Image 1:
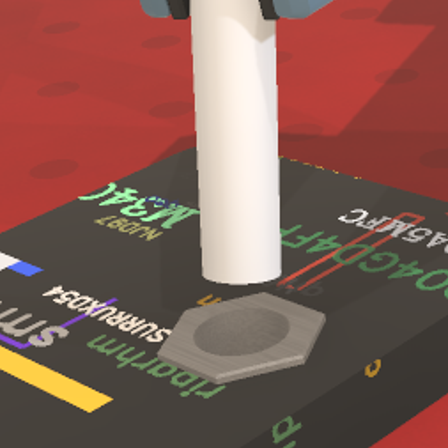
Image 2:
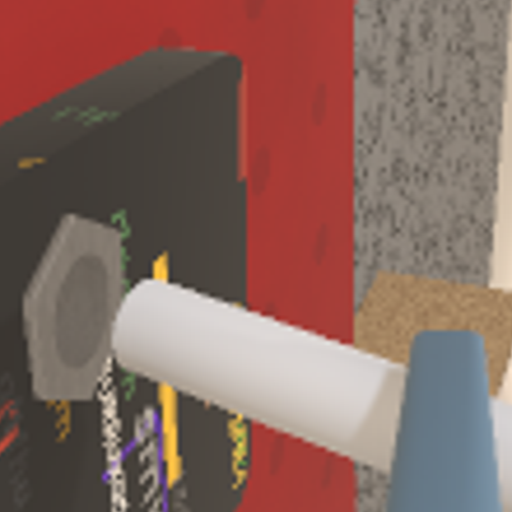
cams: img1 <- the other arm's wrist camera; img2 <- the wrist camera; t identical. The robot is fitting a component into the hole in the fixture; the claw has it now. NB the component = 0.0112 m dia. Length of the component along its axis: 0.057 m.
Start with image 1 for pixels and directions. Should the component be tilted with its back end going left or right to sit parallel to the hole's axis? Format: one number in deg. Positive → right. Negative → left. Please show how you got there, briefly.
Tip at (242,273)
30 mm back along its center line: (234,57)
If it were straight, that would be at (209,68)
The difference has a component of 26.6 px right
At about 7.52 px/mm, that's 26.6 / 7.52 = 3.5 mm
Its back end leans asin(3.5 / 30) = 7° that way, so its tip points left
So: -7

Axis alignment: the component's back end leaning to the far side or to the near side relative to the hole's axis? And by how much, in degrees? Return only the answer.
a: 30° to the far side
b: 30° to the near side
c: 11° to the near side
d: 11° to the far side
d
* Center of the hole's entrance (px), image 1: (241,331)
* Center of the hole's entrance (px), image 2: (83,311)
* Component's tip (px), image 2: (142,323)
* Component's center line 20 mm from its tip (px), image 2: (283,377)
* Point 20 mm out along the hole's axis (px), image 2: (232,335)
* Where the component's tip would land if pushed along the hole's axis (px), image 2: (77,313)
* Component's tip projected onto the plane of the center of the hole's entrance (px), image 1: (250,328)
